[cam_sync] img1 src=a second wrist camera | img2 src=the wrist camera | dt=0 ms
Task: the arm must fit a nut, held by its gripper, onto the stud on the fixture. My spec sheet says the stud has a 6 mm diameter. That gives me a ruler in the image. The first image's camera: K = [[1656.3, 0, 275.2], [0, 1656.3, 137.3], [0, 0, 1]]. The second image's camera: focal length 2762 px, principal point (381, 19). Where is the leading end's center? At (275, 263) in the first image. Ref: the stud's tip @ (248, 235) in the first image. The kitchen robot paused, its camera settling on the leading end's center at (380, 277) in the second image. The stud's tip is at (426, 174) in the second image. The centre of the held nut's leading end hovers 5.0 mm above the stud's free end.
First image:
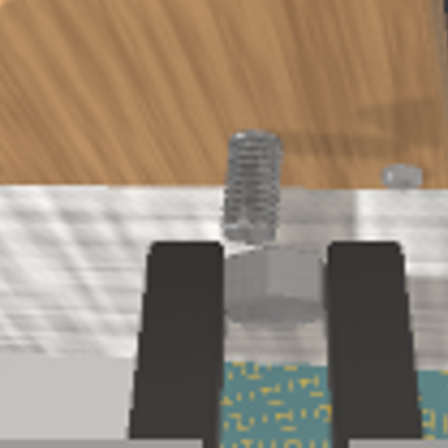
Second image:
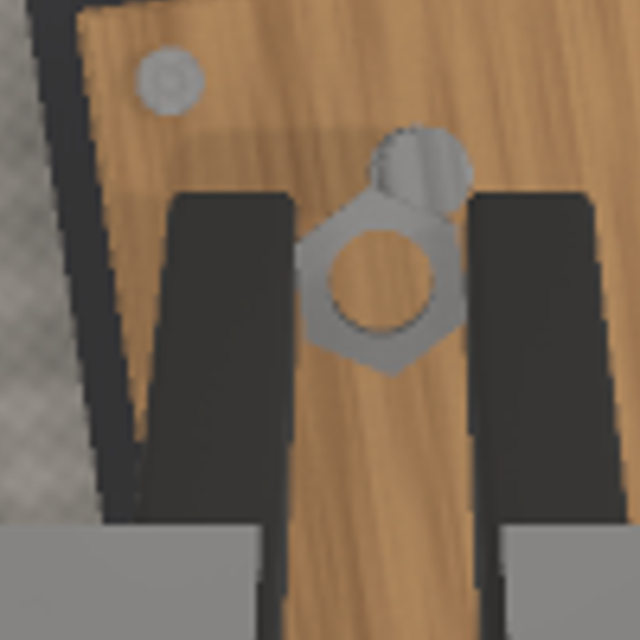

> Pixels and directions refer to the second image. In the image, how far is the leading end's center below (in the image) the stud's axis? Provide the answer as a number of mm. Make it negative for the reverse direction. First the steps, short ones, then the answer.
Leading end at (380, 277), stud at (426, 174)
Gap along the axis ≈ 5.0 mm
Pushed straight on, it lands at (374, 273)
Its miss has a component of 99.0 px toward the bottom of the picture
Scale that way ≈ 16.11 px/mm
Offset = 99.0 / 16.11 = 6.1 mm
Answer: 6.1
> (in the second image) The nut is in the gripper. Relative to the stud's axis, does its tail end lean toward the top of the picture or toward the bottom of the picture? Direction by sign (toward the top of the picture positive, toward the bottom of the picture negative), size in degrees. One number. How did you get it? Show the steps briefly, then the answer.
Leading end at (380, 277)
10 mm back along its center line: (380, 288)
If it were straight, that would be at (394, 287)
The difference has a component of 0.6 px toward the bottom of the picture
At about 17.69 px/mm, that's 0.6 / 17.69 = 0.0 mm
Its tail end leans asin(0.0 / 10) = 0° that way
Answer: 0
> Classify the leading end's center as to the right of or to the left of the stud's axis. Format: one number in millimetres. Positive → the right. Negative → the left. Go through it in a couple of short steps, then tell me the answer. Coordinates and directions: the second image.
Leading end at (380, 277), stud at (426, 174)
Gap along the axis ≈ 5.0 mm
Pushed straight on, it lands at (374, 273)
Its miss has a component of 52.1 px to the left
Scale that way ≈ 16.02 px/mm
Offset = 52.1 / 16.02 = 3.3 mm
Answer: -3.3
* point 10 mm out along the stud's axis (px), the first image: (240, 327)
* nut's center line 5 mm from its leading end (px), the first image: (275, 311)
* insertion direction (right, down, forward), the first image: [0.07, -0.91, 0.41]
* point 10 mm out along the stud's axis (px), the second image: (442, 177)
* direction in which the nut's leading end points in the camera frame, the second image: [0.00, 0.03, 1.00]
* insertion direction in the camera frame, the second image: [-0.07, 0.04, 1.00]
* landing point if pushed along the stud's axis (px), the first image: (279, 216)
